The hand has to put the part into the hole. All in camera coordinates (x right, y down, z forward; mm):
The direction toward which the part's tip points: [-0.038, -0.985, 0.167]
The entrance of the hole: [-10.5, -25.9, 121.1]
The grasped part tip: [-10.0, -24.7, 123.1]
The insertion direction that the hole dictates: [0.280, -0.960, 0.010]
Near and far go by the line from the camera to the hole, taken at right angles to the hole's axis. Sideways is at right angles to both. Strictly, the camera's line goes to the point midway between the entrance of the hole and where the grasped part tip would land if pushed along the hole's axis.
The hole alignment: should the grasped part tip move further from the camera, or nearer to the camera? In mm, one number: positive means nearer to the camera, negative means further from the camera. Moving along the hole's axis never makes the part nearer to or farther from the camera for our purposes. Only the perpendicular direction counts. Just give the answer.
2
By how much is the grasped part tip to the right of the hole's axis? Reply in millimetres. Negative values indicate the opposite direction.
1
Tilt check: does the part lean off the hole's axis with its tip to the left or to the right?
Left
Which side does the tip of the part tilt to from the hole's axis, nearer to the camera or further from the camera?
Further
